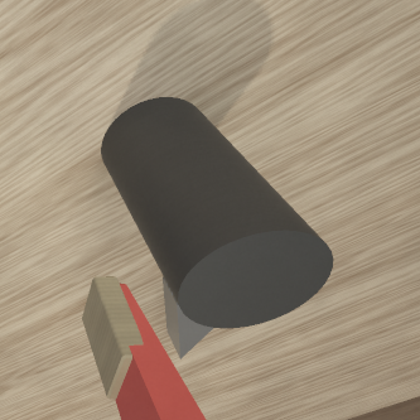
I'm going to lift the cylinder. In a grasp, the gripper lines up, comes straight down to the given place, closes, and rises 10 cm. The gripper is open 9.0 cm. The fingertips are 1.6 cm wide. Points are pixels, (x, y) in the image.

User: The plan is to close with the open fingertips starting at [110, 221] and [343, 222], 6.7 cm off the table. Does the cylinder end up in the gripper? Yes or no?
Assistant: Yes
